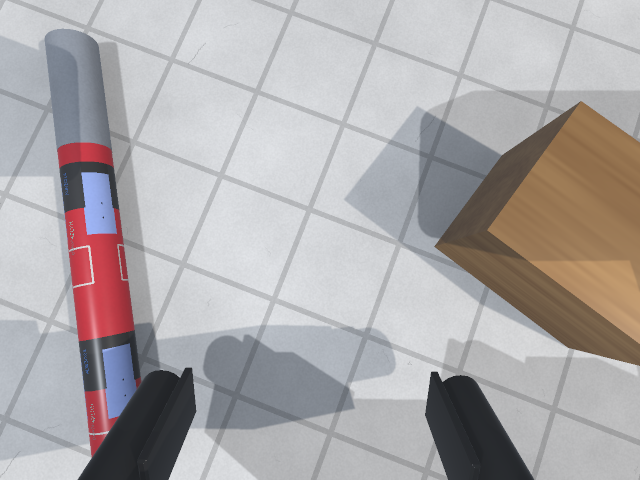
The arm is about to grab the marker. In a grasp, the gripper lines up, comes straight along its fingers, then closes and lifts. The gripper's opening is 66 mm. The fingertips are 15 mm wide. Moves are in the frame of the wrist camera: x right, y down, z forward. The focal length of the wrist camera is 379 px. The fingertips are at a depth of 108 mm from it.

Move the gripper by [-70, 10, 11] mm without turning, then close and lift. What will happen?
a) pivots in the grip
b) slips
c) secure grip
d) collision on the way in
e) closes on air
c
